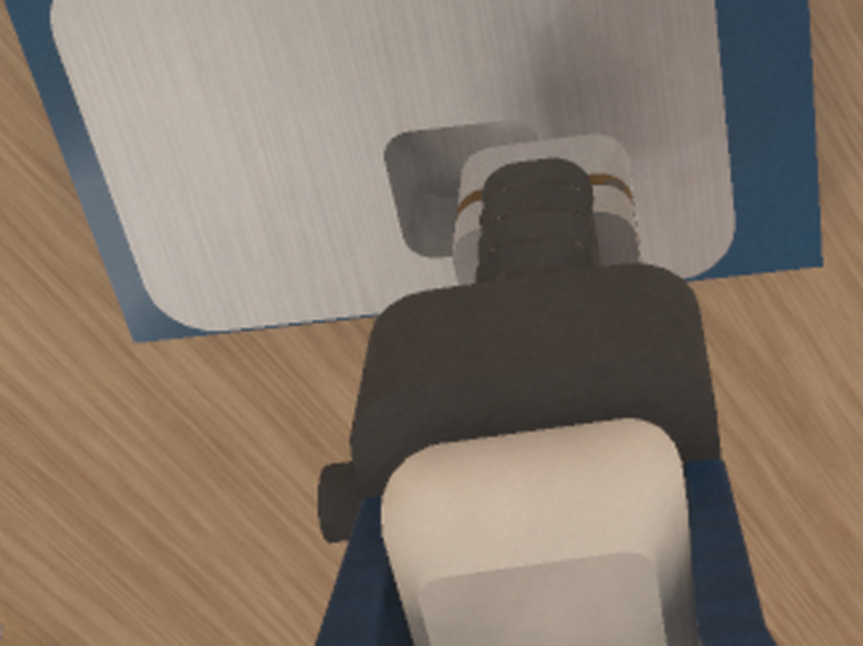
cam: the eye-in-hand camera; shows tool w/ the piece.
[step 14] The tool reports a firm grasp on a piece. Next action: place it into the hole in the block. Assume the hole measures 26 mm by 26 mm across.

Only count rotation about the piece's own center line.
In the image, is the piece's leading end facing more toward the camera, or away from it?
away

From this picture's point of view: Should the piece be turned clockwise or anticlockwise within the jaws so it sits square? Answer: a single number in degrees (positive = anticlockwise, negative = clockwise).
0
